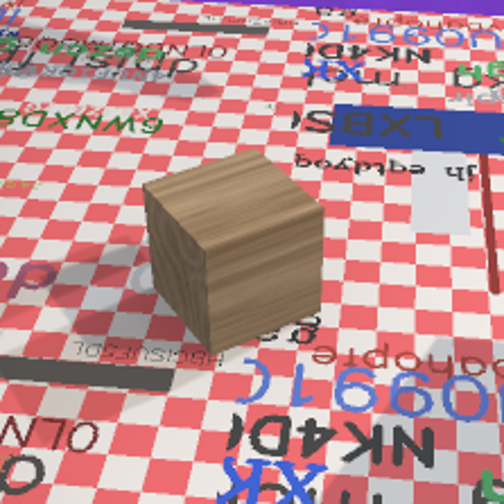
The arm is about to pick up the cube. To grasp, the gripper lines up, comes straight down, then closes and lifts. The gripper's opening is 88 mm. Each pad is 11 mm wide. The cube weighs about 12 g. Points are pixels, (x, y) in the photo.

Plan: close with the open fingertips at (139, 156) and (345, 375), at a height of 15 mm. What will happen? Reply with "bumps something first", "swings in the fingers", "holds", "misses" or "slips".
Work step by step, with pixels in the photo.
Way in: clear.
The fingers overlap it by 12 mm from their tips.
Width at the pads: 26 mm
Once gripped, the pads press on it head-on.
Weight: about 12 g
Center of mass: (233, 249), 2 mm horizontally from the middle of where it's gripped
The pads can hold that.
Answer: holds
